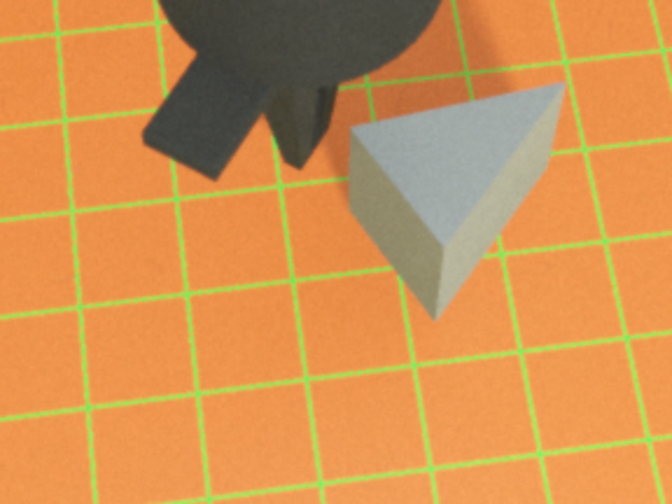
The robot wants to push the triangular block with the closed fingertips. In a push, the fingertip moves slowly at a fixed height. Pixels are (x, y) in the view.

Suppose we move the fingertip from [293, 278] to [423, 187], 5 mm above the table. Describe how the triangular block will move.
It slides, and turns clockwise by about 55° (seen from above).
